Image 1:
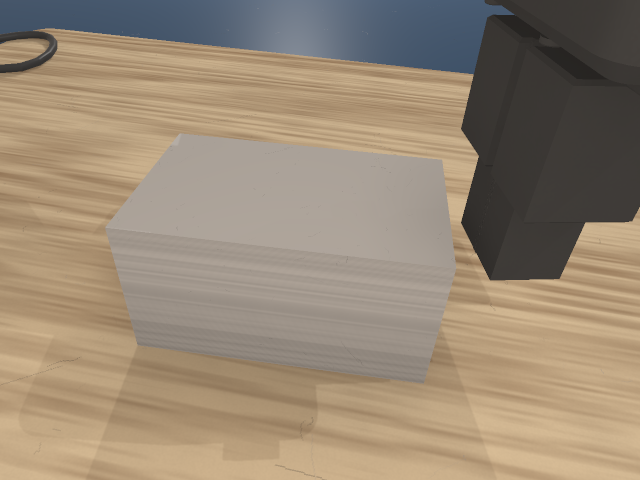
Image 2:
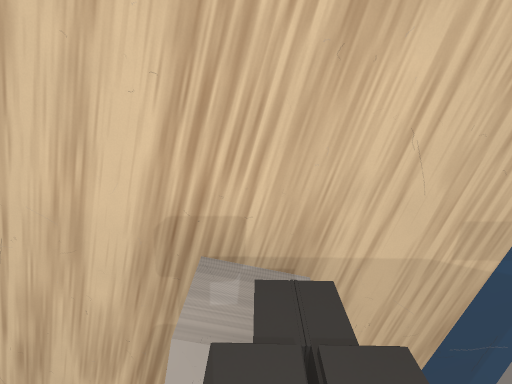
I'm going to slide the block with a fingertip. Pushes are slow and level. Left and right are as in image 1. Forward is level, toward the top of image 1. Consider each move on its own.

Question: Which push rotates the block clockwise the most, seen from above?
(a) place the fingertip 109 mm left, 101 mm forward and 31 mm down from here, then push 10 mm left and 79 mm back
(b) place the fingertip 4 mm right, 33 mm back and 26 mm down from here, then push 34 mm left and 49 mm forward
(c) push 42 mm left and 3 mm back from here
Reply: (c)

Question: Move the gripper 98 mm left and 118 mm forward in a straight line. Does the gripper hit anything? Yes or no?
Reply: Yes

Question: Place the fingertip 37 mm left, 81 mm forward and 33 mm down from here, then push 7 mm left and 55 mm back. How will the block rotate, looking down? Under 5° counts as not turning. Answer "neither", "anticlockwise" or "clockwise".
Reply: clockwise

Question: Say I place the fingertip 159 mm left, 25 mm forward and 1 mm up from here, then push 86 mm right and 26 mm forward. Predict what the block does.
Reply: It slides, and turns clockwise by about 20° (seen from above).
